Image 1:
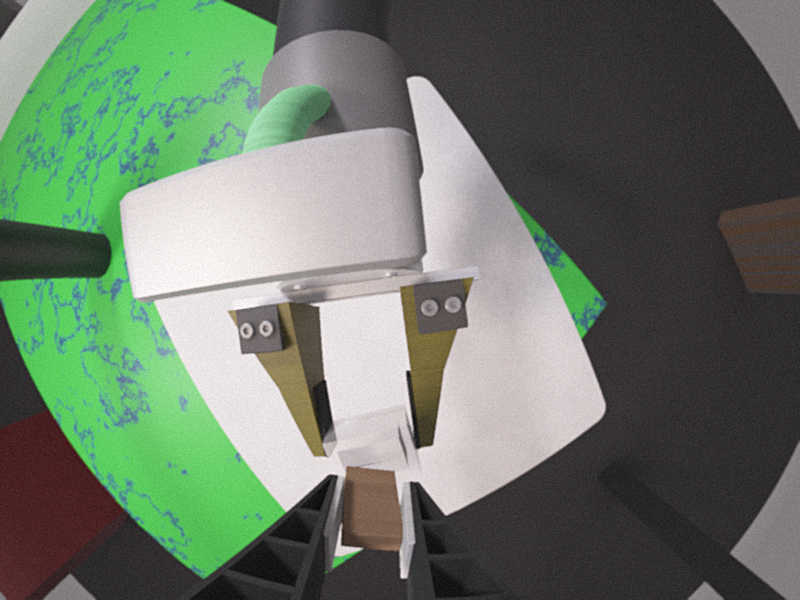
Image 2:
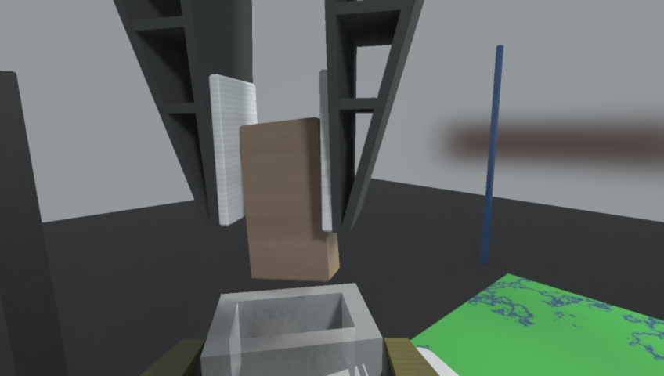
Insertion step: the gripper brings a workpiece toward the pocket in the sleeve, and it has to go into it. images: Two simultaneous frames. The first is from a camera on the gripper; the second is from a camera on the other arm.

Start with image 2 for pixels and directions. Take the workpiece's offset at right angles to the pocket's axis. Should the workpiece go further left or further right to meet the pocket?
left
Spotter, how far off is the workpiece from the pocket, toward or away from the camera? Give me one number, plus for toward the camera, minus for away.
-1.1 mm
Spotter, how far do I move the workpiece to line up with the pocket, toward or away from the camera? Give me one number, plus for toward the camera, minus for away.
+1.1 mm
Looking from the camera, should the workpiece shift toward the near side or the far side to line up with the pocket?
Near side
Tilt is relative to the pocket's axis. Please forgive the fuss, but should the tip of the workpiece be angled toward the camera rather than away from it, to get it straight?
No
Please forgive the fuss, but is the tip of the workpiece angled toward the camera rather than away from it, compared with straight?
Yes
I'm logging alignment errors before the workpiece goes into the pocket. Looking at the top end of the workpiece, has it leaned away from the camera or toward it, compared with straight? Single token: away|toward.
away
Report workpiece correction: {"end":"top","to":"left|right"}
{"end":"top","to":"right"}
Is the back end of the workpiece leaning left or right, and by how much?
Left, 3°
